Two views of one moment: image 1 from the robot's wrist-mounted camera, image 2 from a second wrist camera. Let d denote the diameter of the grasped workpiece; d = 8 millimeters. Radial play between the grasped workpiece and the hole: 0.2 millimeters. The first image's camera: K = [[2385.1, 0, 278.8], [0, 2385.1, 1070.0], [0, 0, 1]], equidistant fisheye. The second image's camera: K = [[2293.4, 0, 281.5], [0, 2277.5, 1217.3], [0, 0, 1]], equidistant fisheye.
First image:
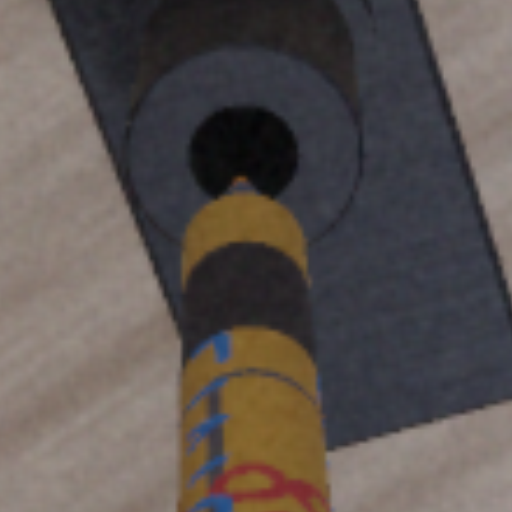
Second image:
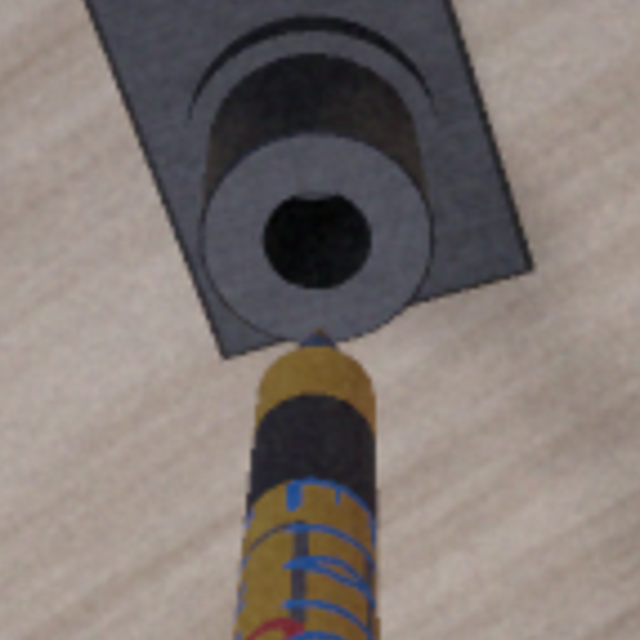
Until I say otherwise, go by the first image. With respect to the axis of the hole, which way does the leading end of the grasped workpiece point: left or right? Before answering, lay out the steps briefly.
Leading end at (241, 182)
30 mm back along its center line: (248, 353)
If it were straight, that would be at (234, 352)
The difference has a component of 14.3 px right
At about 16.97 px/mm, that's 14.3 / 16.97 = 0.8 mm
Its tail end leans asin(0.8 / 30) = 2° that way, so its leading end points left
=> left
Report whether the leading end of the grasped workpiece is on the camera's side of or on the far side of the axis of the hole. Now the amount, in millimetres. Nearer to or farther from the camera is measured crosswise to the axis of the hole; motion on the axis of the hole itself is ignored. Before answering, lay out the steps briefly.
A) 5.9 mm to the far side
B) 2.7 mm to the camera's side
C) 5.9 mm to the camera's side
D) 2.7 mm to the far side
The first image: leading end at (241, 182), hole at (243, 156)
The second image: leading end at (318, 333), hole at (317, 240)
Let g be the gap along the axis, d the offset away from the first image's camera, and s the offset to the right in the first image
s ≈ -0.1 mm
In the first image it looks 1.9 mm out along the axis: 0.33 g + 0.94 d = 1.9
In the second image it looks 6.9 mm out along the axis: 0.32 g - 0.94 d - 0.09 s = 6.9
Solving: g = 13.5 mm, d = -2.7 mm
=> B
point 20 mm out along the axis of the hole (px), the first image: (239, 250)
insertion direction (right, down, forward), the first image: [0.00, -0.66, 0.75]
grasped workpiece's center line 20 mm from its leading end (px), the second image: (314, 439)
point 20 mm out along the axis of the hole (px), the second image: (320, 329)
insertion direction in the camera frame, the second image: [0.00, -0.68, 0.73]
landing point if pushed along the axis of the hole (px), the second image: (316, 272)
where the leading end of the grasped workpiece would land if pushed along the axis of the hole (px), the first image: (243, 122)
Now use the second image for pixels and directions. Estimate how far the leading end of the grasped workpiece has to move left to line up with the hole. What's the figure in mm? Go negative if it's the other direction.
-0.2
